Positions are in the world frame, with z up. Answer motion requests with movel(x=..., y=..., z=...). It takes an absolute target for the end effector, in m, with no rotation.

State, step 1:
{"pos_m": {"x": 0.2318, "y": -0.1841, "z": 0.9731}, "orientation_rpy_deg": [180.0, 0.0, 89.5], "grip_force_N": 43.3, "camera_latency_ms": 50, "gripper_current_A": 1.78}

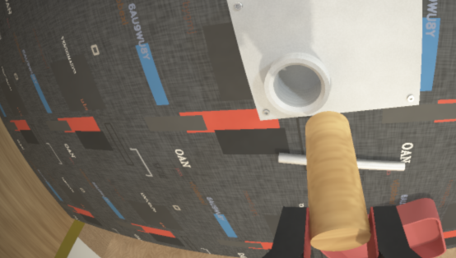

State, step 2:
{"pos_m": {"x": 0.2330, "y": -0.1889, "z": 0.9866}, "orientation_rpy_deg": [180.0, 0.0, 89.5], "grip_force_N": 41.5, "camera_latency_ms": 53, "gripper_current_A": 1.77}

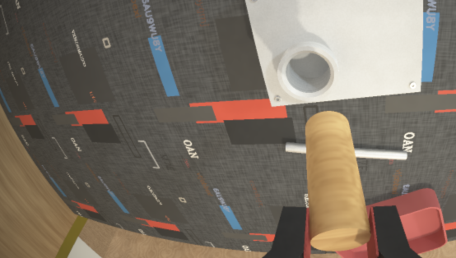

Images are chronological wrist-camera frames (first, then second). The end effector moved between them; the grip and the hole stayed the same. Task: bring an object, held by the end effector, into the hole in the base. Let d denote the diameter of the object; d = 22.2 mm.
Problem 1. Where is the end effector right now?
{"x": 0.2330, "y": -0.1889, "z": 0.9866}
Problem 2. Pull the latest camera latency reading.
53 ms
